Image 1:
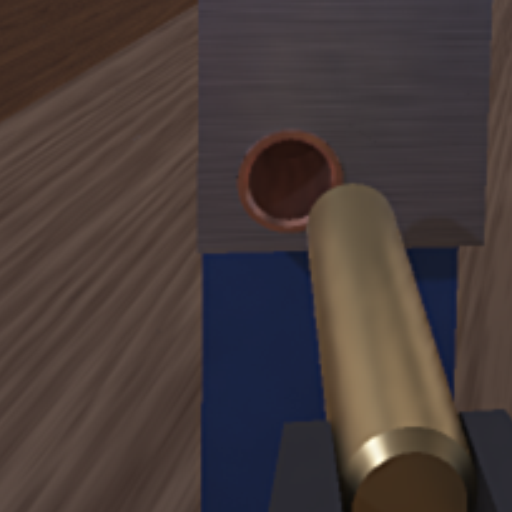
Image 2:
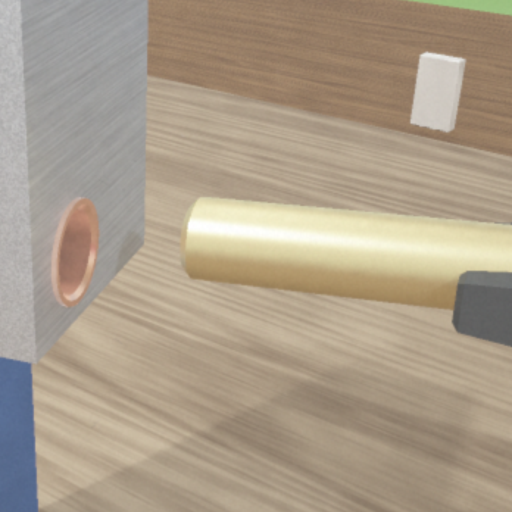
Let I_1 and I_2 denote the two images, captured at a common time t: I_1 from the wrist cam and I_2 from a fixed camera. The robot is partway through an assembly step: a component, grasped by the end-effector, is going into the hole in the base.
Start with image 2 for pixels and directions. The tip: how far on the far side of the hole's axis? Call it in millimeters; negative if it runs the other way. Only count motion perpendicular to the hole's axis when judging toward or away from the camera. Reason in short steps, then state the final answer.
Image 2: tip at (189, 237), hole at (78, 253)
Image 1: tip at (350, 222), hole at (290, 182)
Let g be the gap along the axis, d the offset away from image 2's camera, and s the offset downward in image 2
s ≈ -7.6 mm
In image 2 it looks 25.8 mm out along the axis: 0.93 g + 0.36 d + 0.01 s = 25.8
In image 1 it looks 13.0 mm across the axis (right is positive): 0.89 d - 0.46 s = 13.0
Solving: g = 23.7 mm, d = 10.7 mm
Answer: +10.7
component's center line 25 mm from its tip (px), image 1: (363, 287)
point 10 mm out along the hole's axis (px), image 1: (290, 202)
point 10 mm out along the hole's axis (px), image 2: (117, 259)
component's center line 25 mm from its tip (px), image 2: (293, 248)
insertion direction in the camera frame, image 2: [-0.91, -0.20, 0.37]
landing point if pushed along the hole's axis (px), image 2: (98, 224)
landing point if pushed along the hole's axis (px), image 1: (342, 172)
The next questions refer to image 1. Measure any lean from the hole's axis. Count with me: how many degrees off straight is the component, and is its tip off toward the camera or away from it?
2 degrees, away from the camera.
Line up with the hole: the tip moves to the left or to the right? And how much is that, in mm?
13.1 mm left
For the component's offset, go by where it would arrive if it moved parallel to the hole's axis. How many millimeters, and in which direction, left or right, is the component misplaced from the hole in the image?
13.1 mm, right
